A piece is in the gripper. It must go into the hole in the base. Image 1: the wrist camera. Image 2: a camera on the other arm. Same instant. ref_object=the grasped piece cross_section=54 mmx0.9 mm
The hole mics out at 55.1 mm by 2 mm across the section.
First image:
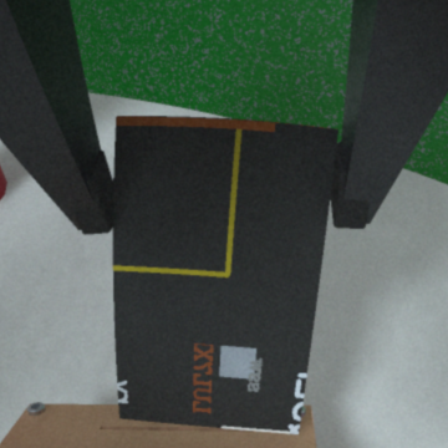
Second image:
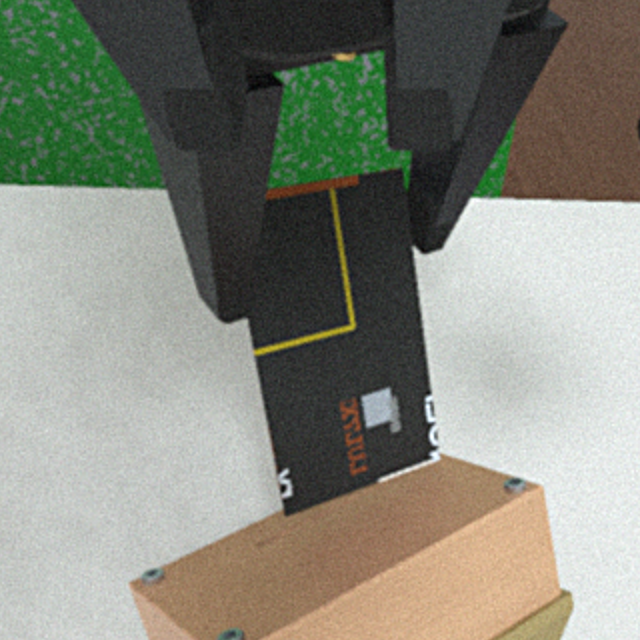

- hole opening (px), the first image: (184, 428)
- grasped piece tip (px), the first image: (207, 426)
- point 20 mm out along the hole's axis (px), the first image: (178, 371)
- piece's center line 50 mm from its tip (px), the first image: (215, 260)
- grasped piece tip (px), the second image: (366, 486)
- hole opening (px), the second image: (339, 505)
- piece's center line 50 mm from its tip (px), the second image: (339, 317)
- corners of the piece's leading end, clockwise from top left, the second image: (289, 515), (435, 460), (436, 460), (290, 515)
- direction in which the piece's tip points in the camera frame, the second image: [0.13, 0.94, 0.33]
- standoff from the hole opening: 4 mm
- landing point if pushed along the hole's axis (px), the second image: (369, 497)
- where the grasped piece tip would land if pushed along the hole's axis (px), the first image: (208, 436)
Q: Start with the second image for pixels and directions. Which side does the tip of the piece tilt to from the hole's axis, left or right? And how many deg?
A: left, 4.6°
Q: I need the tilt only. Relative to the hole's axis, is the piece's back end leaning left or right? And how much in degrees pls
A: right, 4.6°
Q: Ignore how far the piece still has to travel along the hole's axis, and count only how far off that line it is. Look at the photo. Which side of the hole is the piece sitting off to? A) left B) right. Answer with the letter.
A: B
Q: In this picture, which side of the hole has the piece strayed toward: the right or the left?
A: It has strayed toward the right.
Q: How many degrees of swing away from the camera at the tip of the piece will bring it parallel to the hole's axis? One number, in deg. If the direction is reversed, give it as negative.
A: 3.0
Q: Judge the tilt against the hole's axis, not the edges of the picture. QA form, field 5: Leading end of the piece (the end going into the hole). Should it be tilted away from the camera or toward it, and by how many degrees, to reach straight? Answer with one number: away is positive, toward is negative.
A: 3.0°
